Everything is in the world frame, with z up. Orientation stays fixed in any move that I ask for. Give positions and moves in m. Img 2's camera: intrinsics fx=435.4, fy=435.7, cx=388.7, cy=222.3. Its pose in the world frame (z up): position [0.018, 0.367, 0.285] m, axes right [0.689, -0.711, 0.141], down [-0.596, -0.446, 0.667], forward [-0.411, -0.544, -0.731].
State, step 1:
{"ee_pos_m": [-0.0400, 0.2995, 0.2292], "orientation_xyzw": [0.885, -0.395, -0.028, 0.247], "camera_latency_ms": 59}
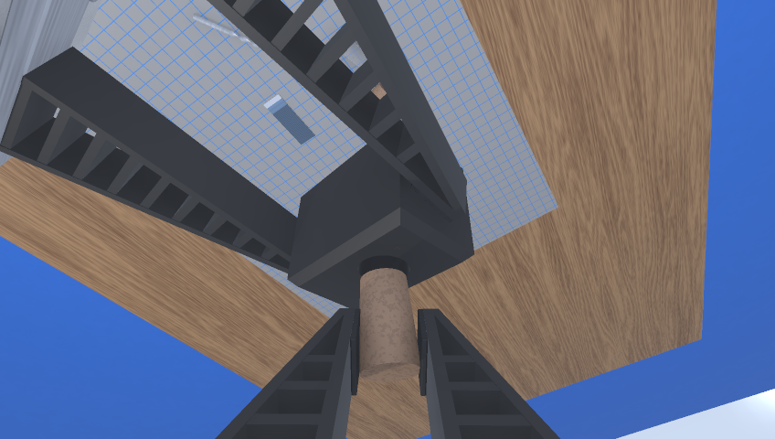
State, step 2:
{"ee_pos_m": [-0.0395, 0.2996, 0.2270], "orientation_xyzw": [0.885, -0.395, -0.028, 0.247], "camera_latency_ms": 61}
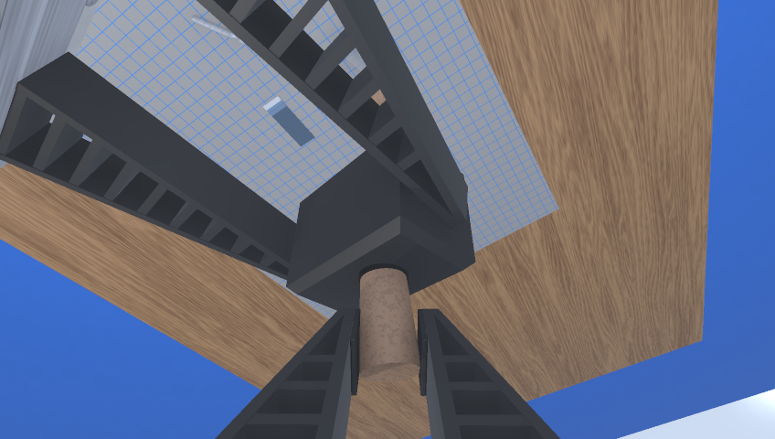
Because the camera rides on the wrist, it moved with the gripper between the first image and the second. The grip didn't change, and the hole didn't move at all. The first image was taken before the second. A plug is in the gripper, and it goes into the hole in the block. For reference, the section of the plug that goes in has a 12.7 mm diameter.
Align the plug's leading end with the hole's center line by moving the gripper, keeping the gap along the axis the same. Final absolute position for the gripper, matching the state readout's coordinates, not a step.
[-0.0394, 0.2996, 0.2270]
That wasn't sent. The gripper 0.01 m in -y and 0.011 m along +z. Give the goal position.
[-0.0395, 0.2896, 0.2380]
